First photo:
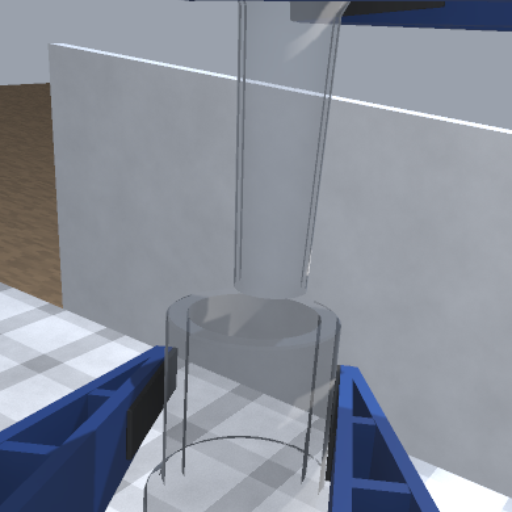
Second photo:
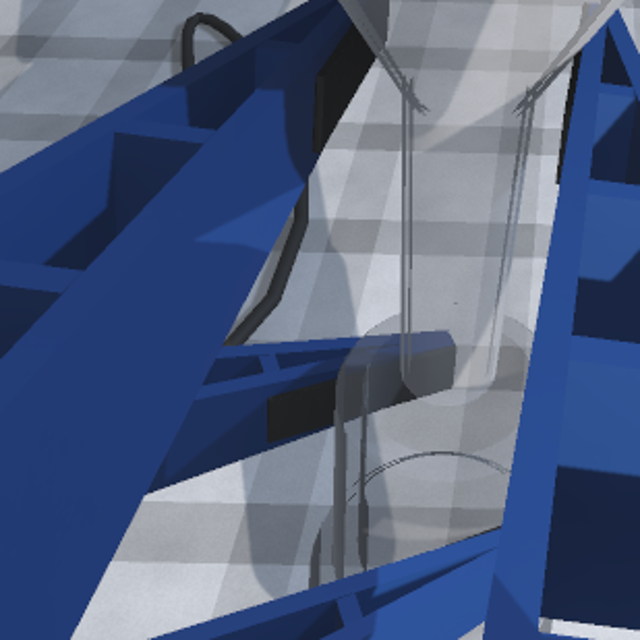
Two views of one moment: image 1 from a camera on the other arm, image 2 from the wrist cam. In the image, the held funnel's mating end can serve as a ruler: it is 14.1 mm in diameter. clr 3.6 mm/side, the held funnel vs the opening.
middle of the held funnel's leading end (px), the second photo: (448, 368)

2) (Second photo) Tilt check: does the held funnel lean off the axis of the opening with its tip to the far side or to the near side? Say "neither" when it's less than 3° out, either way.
neither
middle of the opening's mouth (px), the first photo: (255, 314)
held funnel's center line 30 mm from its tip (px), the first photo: (285, 84)
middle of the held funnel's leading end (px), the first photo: (270, 287)
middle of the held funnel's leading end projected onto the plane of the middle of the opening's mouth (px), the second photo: (446, 399)
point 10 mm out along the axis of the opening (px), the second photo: (454, 321)

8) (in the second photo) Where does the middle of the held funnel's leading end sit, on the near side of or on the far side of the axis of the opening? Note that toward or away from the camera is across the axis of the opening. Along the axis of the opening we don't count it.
near side

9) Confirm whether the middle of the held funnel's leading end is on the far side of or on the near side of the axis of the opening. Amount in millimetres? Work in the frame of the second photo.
near side, 3 mm
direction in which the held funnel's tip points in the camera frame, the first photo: [-0.10, 0.94, 0.33]
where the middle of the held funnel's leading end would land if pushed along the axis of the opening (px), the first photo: (268, 318)
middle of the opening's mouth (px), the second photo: (450, 382)
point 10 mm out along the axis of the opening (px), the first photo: (259, 253)

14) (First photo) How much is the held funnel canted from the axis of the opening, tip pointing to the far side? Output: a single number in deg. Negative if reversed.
0

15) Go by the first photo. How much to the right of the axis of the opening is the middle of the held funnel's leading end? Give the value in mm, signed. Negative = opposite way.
2

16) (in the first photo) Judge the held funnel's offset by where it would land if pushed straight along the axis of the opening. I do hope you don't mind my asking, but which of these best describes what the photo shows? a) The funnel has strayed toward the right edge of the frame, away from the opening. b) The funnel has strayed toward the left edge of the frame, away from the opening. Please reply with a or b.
a

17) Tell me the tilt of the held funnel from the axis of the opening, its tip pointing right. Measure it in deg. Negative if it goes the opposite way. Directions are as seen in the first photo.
0
